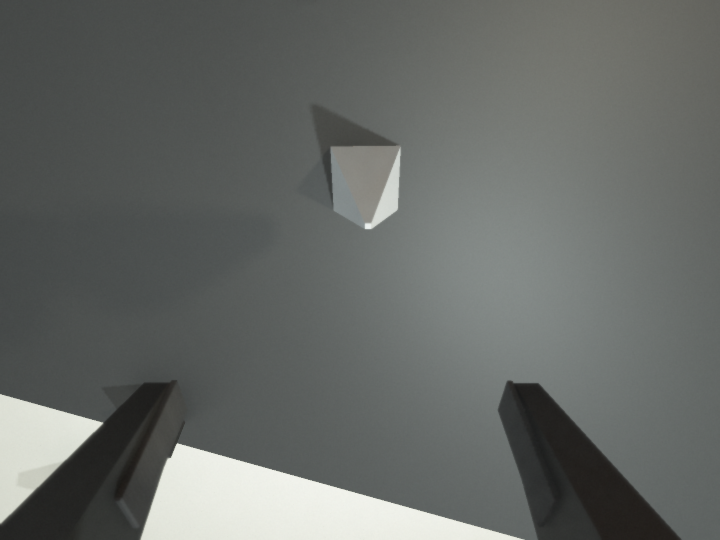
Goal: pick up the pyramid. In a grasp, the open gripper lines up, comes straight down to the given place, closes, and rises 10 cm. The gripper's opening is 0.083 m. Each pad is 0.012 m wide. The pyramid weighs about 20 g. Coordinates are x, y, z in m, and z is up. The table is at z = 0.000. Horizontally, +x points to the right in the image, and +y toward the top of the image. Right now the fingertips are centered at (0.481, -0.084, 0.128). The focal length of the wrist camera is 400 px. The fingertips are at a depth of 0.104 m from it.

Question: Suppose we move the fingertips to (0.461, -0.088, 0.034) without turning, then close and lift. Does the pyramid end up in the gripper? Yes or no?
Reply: No

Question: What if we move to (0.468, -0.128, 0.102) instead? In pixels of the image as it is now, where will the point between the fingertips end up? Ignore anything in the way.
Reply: (313, 414)

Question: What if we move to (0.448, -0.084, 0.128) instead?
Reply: (215, 395)
